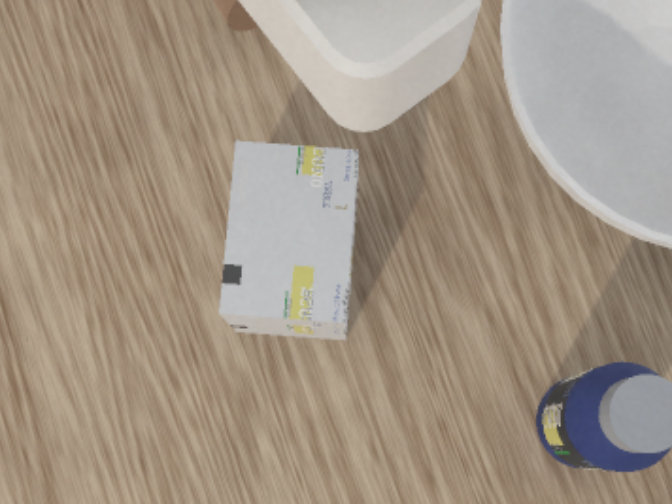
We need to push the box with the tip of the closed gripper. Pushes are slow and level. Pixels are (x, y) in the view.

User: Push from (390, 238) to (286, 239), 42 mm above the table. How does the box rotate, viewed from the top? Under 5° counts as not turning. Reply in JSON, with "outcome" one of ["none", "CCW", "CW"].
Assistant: {"outcome": "none"}
